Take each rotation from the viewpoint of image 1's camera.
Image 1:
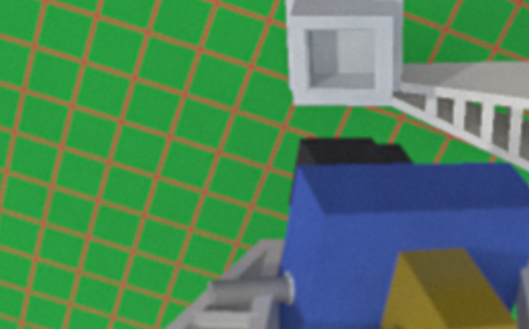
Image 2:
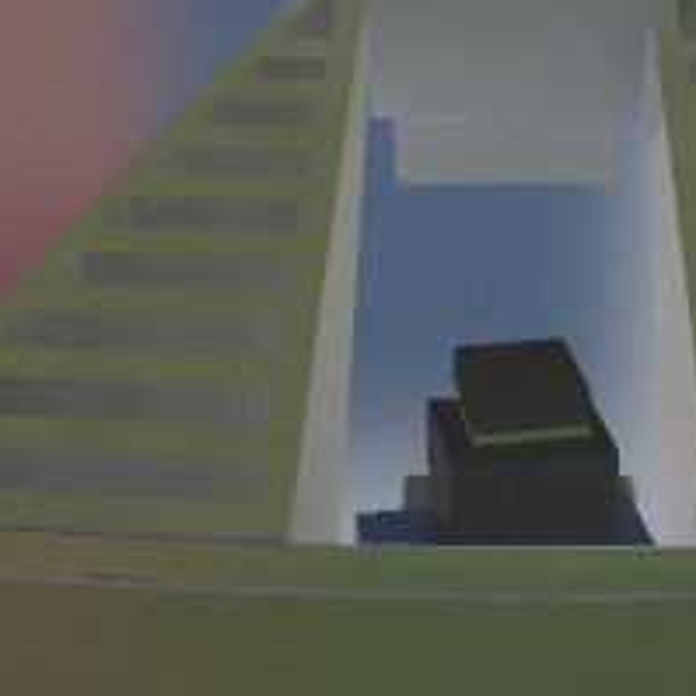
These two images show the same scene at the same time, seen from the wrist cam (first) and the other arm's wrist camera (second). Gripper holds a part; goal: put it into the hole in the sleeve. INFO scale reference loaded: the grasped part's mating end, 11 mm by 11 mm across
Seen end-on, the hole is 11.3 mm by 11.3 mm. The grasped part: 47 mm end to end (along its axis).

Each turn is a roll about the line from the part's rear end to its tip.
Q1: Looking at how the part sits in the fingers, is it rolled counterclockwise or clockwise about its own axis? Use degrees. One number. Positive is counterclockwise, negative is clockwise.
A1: -12

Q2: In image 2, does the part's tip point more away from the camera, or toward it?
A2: Toward
